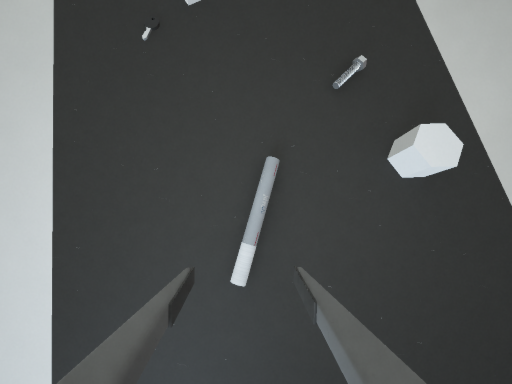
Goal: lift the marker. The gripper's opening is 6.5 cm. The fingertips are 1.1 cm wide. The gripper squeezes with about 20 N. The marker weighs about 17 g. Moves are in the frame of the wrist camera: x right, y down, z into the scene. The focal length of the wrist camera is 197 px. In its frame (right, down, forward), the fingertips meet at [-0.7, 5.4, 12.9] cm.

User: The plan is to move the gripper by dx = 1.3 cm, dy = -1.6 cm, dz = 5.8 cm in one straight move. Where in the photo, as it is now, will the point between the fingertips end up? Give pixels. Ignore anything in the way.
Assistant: [261, 232]

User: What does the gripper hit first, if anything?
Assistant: Nothing

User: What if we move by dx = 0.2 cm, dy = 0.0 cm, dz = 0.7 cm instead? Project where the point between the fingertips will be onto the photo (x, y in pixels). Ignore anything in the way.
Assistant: [248, 270]

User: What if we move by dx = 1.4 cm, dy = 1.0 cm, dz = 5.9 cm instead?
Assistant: [262, 258]

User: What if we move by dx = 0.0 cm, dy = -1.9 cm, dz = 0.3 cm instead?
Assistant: [244, 243]

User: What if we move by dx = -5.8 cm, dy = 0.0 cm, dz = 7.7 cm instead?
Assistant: [193, 243]
